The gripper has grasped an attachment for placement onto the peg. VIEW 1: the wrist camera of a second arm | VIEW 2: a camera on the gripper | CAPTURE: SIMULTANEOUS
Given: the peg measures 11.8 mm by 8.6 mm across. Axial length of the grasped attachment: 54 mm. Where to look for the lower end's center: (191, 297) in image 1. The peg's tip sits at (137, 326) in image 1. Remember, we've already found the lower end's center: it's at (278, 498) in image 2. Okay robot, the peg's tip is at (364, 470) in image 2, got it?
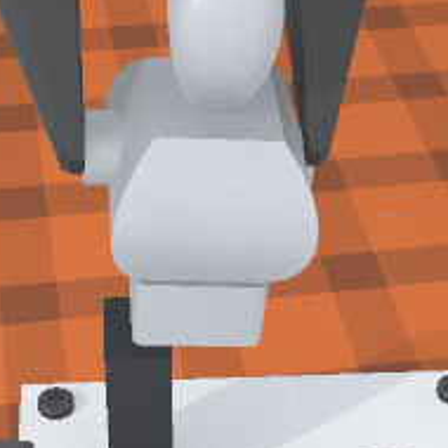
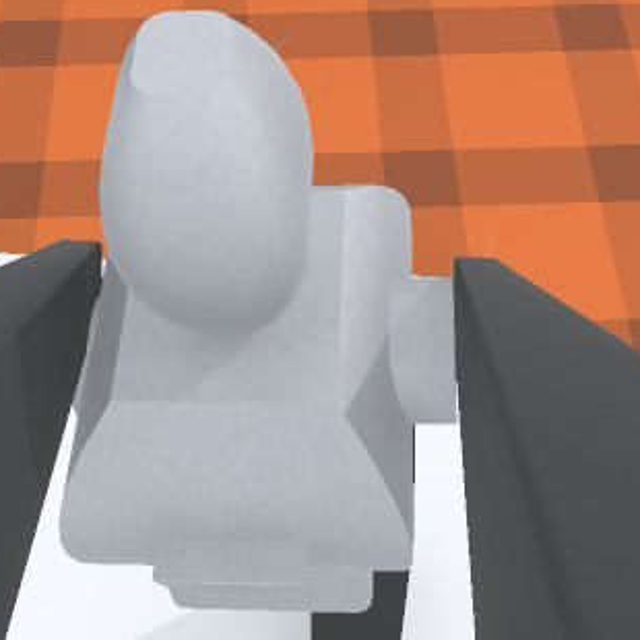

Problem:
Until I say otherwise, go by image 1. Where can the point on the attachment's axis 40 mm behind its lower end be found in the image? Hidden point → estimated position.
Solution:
(222, 28)

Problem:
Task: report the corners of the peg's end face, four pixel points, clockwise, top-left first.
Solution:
(103, 297), (168, 295), (172, 357), (104, 359)

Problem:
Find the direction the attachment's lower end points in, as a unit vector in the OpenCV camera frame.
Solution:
[-0.08, 0.76, 0.64]

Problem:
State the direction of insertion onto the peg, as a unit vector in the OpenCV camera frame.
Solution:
[0.00, 0.76, 0.65]

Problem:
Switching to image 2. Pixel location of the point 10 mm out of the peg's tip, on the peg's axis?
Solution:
(368, 411)

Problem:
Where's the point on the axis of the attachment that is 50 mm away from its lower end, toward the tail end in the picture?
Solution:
(193, 101)

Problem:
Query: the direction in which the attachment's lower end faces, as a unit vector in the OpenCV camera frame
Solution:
[0.10, 0.68, 0.72]

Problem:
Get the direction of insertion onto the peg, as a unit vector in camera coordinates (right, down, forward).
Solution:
[0.02, 0.69, 0.73]

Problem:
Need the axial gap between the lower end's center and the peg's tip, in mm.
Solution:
1 mm

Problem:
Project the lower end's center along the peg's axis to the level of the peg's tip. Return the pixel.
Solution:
(278, 506)

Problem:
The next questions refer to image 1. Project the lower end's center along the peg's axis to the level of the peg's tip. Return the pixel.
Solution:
(191, 305)

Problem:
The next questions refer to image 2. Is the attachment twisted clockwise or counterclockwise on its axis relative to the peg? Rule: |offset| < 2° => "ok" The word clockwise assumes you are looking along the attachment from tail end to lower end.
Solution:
ok

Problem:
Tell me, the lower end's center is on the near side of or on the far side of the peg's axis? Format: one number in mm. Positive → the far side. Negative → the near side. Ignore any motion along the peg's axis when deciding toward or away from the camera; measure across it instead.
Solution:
-4

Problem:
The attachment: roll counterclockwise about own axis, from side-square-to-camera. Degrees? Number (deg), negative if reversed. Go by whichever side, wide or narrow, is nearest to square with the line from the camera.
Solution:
-15

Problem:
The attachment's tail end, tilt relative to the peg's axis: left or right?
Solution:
left

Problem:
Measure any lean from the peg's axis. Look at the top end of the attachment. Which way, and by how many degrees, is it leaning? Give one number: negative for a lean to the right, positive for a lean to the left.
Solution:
+5°

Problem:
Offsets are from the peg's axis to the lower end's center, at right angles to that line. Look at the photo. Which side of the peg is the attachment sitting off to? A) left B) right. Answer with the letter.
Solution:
A

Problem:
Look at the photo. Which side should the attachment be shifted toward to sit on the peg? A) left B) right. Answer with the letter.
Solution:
B

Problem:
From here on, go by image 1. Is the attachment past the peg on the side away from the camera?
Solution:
Yes

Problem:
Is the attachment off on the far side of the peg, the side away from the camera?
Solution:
Yes
